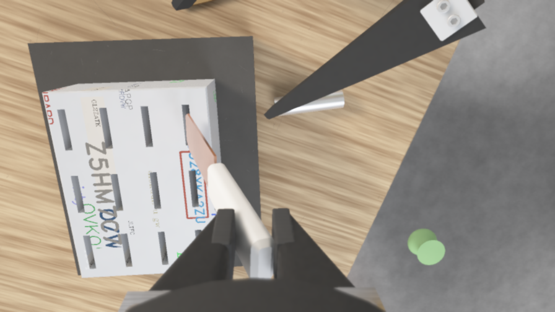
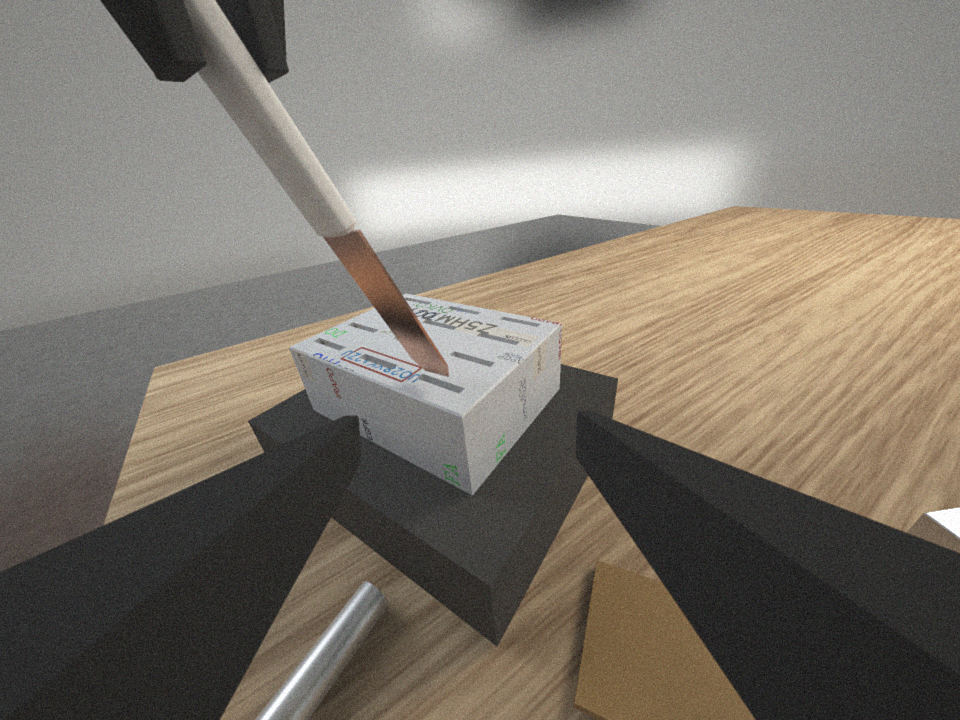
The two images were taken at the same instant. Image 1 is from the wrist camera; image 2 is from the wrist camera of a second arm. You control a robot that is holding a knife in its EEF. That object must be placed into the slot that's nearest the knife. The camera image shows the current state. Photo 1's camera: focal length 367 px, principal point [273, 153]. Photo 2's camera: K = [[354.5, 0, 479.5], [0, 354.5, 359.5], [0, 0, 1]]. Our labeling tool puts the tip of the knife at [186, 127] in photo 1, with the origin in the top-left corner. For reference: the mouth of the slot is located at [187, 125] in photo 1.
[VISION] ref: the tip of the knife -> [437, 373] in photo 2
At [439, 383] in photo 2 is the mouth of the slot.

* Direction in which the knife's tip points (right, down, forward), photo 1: [-0.39, -0.39, 0.84]

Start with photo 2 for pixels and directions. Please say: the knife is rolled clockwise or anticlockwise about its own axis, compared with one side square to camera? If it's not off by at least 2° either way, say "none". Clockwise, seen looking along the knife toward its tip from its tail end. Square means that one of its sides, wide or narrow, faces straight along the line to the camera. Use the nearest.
Anticlockwise
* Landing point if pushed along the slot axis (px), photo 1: [188, 125]

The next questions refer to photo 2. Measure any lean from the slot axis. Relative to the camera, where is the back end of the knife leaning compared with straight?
Toward the camera
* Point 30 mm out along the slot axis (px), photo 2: [430, 326]
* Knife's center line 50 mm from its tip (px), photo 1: [204, 159]

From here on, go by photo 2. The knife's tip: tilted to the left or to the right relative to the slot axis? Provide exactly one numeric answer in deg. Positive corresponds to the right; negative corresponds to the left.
20
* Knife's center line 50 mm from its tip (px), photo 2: [377, 287]
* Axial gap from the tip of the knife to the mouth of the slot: 6 mm

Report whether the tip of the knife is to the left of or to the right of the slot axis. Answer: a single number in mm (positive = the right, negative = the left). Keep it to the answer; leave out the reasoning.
-1

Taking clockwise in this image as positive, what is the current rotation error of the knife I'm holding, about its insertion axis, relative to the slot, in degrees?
+3°
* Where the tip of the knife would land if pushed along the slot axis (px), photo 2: [438, 383]
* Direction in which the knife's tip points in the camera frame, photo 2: [0.38, 0.68, 0.63]
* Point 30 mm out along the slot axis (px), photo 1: [178, 136]
